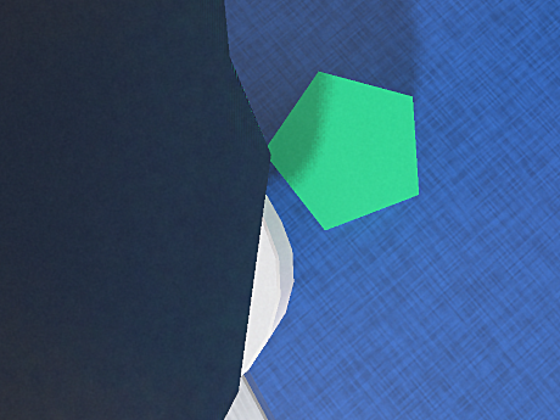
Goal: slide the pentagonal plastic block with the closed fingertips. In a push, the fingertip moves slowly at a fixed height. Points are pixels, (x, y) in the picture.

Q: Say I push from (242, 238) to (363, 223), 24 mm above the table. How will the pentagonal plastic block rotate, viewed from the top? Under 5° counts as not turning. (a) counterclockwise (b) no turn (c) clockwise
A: a
